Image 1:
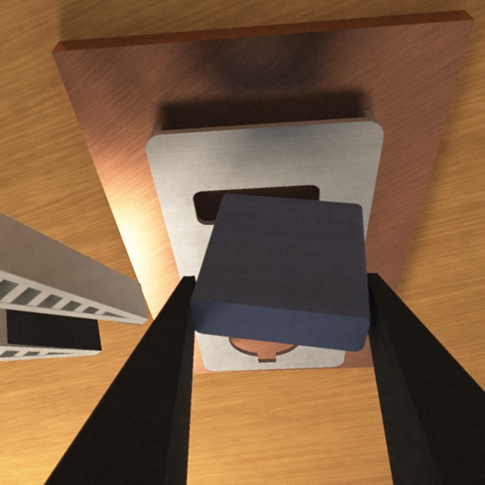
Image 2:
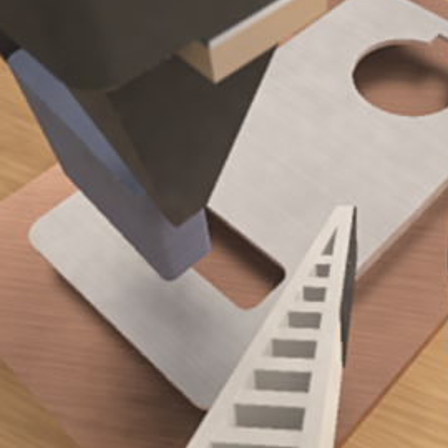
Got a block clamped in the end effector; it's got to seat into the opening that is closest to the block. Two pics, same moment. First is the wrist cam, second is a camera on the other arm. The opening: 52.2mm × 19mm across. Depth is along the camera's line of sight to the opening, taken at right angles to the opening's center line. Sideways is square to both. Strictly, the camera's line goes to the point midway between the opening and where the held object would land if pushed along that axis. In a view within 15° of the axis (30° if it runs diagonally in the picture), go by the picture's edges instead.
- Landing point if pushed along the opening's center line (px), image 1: (285,178)
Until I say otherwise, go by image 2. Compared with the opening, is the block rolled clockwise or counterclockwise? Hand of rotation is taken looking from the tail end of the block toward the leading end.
Clockwise
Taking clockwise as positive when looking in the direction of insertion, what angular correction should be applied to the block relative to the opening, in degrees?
-3°
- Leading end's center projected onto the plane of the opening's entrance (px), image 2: (150,249)
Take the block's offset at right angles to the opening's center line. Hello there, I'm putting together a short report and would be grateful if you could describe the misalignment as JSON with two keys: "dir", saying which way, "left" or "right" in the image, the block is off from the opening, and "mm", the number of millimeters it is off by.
{"dir": "left", "mm": 17.6}
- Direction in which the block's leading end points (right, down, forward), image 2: [-0.09, 0.49, 0.87]
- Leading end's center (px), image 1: (290,216)
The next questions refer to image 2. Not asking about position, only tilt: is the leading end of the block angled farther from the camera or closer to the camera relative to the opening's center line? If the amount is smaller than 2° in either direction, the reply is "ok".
Farther
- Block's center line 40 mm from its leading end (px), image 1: (279,301)
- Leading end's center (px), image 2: (135,207)
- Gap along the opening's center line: 22.1 mm
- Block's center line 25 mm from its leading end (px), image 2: (118,162)
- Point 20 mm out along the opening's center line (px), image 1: (257,240)
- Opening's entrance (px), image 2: (210,244)
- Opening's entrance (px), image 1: (256,205)
